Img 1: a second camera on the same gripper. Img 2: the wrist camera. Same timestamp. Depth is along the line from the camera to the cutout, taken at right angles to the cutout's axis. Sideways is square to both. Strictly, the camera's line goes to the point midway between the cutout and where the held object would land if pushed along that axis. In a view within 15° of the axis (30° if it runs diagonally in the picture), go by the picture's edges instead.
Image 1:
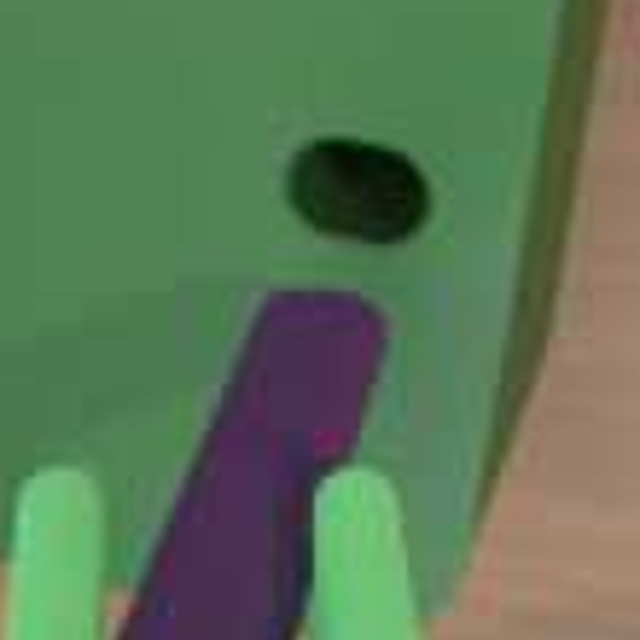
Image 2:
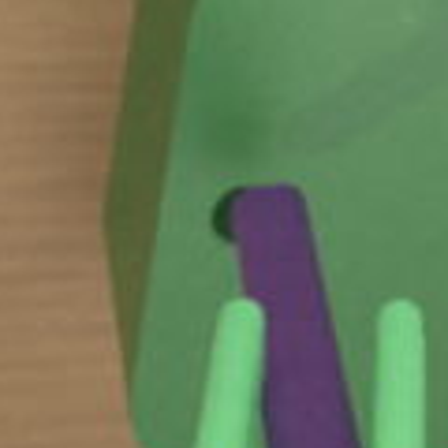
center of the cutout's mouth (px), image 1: (356, 193)
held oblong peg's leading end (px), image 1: (321, 331)
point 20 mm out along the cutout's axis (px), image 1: (274, 325)
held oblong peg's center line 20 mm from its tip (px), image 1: (260, 496)
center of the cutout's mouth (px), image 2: (251, 215)
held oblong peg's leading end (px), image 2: (269, 209)
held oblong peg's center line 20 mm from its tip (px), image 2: (293, 342)
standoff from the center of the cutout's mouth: 7.7 mm
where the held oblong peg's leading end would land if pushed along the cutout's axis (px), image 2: (255, 165)
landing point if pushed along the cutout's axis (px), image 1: (350, 281)

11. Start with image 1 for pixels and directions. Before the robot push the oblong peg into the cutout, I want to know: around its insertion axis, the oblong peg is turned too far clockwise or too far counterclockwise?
Too far counterclockwise

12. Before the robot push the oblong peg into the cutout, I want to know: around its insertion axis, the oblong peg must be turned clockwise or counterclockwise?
Clockwise

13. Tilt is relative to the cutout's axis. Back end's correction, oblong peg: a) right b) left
b

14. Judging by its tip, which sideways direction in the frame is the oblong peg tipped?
Left

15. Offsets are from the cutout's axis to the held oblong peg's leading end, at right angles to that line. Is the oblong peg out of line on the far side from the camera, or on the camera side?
On the far side from the camera, 4.8 mm.

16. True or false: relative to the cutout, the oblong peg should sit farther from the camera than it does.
False

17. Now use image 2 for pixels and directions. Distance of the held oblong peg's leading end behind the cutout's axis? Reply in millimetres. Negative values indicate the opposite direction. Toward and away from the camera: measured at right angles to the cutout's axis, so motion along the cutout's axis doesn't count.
-5.0

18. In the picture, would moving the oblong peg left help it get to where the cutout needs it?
Yes

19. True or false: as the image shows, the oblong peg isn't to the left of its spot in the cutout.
True
